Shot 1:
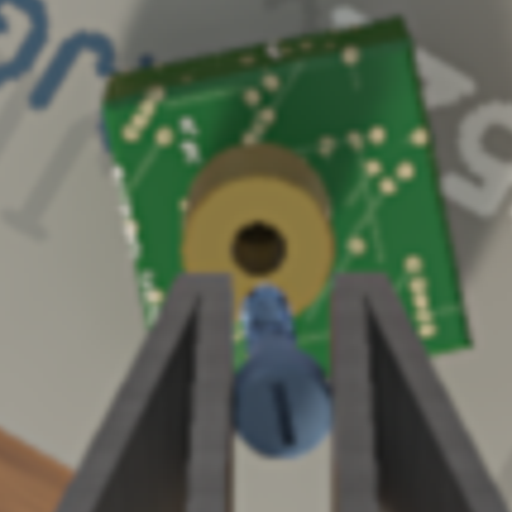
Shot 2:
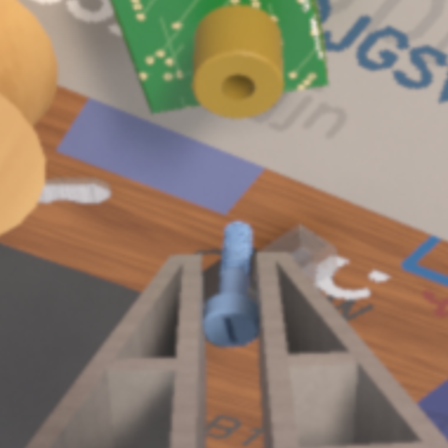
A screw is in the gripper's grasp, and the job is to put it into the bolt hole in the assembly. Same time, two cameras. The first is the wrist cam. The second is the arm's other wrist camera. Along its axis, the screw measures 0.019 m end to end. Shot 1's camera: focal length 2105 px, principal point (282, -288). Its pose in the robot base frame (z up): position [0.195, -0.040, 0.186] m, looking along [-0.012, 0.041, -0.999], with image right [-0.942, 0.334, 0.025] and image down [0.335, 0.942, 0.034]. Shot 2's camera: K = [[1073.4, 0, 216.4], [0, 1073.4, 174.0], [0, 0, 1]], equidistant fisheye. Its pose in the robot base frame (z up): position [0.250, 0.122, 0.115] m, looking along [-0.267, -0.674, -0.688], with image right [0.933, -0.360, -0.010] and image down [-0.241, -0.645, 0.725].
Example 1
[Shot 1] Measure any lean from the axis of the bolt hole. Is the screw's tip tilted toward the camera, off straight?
Yes.

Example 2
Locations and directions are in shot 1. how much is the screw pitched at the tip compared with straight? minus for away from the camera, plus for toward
+6°

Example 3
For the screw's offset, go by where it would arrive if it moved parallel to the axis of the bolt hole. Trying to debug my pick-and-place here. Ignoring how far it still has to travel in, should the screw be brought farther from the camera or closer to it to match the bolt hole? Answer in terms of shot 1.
Farther

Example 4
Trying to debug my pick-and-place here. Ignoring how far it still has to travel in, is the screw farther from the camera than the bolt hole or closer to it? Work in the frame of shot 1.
Closer
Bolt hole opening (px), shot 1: (258, 249)
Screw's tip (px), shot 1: (265, 306)
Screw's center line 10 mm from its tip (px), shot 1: (274, 361)
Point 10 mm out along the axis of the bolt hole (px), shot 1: (260, 281)
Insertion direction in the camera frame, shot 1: [-0.03, -0.03, 1.00]
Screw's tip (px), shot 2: (238, 231)
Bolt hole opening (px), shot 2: (238, 87)
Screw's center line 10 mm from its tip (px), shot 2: (234, 281)
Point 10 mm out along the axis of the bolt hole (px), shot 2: (238, 131)
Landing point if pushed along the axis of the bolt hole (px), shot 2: (237, 102)
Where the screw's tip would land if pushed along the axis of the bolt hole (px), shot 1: (260, 216)

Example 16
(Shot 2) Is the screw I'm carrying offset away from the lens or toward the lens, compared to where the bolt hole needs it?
It's offset away from the lens.

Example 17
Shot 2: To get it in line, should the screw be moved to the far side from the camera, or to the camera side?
To the camera side, 3.1 mm.
